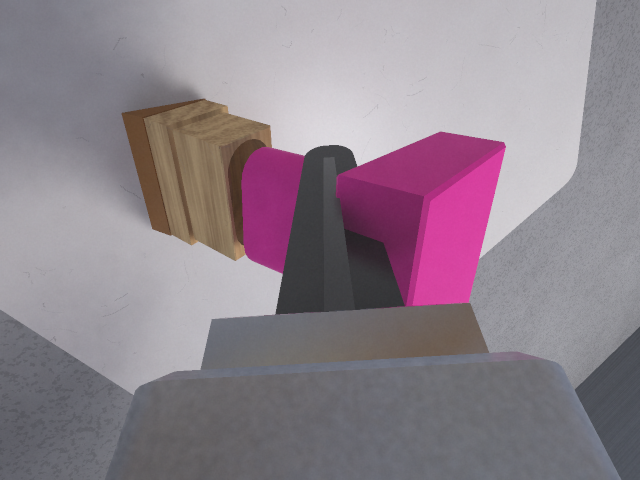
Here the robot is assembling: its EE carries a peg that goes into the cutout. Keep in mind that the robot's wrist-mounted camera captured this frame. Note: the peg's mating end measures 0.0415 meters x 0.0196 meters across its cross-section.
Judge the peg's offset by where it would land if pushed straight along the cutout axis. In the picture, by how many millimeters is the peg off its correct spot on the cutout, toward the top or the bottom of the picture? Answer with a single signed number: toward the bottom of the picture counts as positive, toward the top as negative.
+2.3 mm

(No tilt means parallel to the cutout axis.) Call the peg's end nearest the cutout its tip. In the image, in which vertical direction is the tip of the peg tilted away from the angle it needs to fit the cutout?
Down

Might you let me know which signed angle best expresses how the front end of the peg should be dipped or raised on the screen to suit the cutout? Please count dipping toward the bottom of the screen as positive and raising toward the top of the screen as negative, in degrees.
-3°

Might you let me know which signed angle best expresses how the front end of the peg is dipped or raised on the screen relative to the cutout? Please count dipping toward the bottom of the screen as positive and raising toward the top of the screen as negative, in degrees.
+3°

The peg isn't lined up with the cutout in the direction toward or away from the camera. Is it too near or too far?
Too near

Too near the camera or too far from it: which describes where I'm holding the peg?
Too near the camera.

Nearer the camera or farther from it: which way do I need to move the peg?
Farther from it.

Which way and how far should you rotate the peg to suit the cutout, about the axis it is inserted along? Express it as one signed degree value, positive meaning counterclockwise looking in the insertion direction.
+8°

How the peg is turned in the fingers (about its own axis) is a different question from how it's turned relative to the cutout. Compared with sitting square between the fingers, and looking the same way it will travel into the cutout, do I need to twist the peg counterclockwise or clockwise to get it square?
counterclockwise

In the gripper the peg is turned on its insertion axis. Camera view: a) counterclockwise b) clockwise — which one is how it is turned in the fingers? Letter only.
b

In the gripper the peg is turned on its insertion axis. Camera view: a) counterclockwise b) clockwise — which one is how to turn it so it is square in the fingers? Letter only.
a
